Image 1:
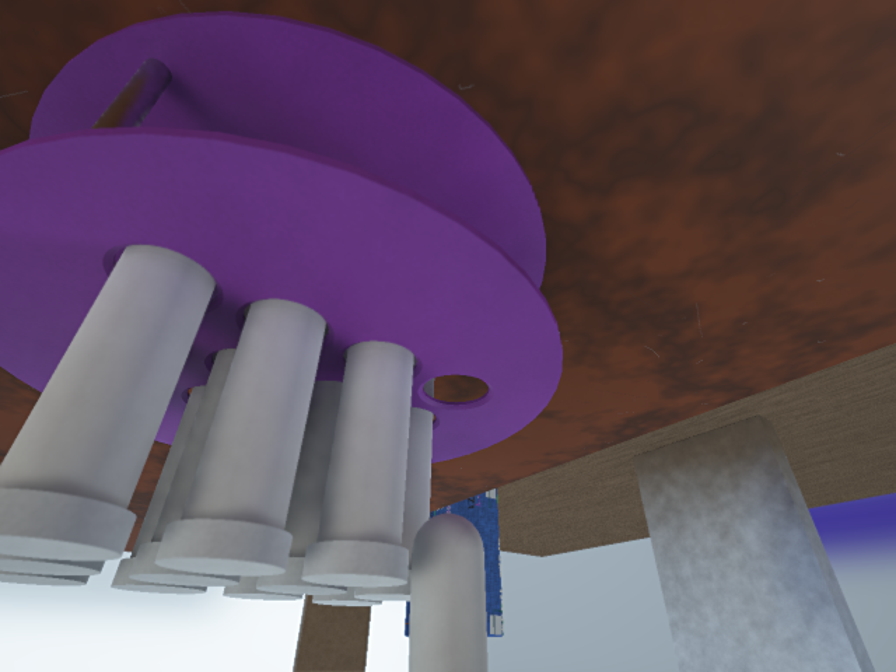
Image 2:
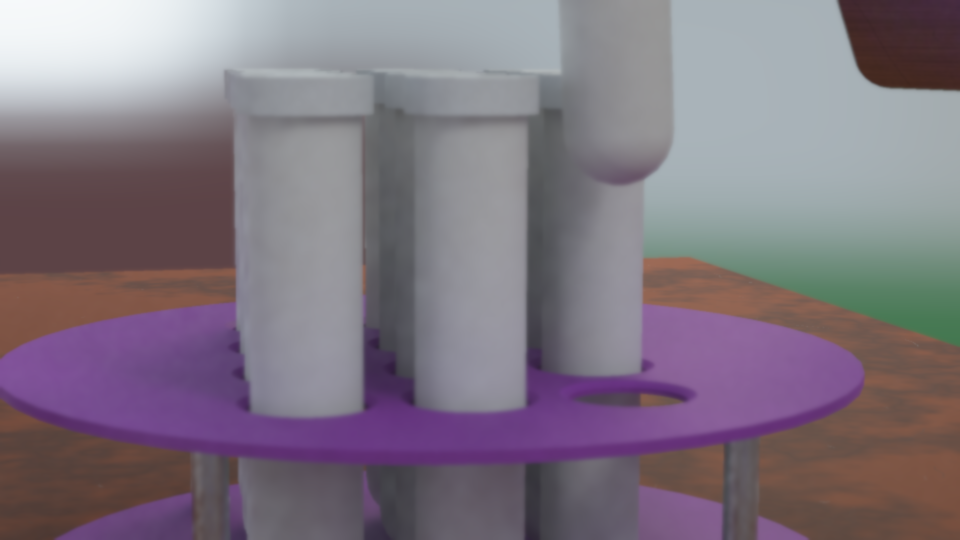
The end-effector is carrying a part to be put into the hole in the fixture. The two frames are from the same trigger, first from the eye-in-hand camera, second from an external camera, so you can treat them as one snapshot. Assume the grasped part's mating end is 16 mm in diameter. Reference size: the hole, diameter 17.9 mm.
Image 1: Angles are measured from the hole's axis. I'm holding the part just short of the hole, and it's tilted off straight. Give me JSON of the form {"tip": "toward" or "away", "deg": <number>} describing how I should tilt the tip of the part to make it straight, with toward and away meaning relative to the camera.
{"tip": "away", "deg": 5.7}
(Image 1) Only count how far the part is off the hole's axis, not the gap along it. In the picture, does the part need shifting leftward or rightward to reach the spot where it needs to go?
It needs shifting rightward.
